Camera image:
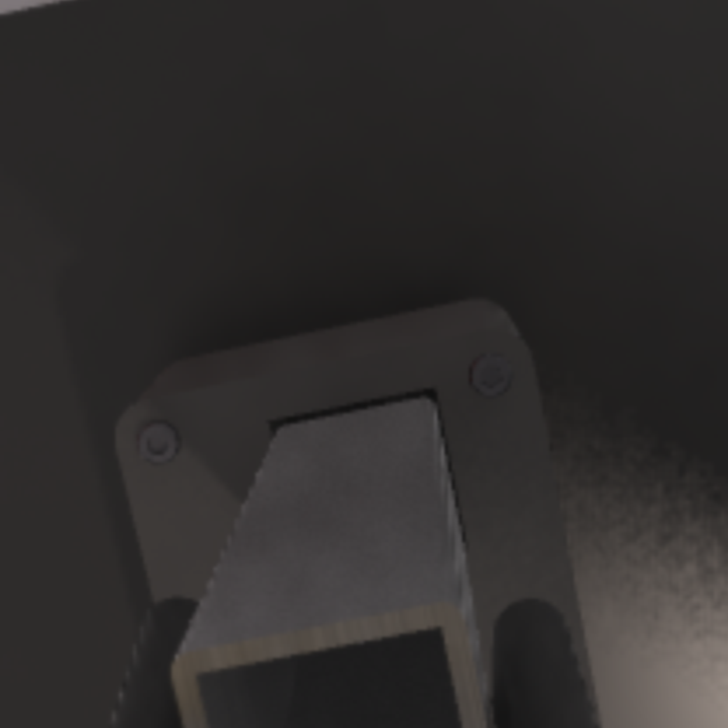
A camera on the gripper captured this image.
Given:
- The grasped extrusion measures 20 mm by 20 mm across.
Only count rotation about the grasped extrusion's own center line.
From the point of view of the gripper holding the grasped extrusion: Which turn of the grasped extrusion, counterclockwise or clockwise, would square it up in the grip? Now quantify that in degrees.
Clockwise, 12.1 degrees
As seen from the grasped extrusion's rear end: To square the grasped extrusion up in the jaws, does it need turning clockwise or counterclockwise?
Clockwise
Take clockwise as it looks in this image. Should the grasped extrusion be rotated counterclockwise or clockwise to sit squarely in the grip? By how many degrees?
Clockwise, 12.1 degrees
